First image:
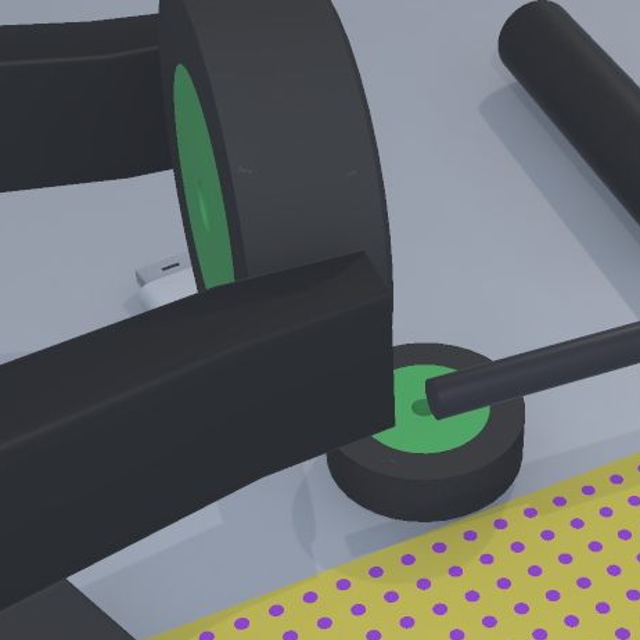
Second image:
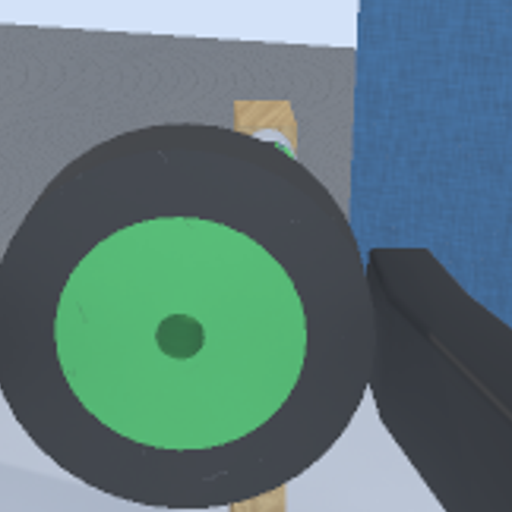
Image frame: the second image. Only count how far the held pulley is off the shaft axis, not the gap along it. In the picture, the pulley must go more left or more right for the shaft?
More right
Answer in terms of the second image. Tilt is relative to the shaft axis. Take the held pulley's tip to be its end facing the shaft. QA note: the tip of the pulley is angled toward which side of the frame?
Right
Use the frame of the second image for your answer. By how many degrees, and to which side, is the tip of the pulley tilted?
3° to the right
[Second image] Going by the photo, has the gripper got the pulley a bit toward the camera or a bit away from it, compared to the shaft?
A bit toward the camera, 20.8 mm.
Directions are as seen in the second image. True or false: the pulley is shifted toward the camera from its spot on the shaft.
True
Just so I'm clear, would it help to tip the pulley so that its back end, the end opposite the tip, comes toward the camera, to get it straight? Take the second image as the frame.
No
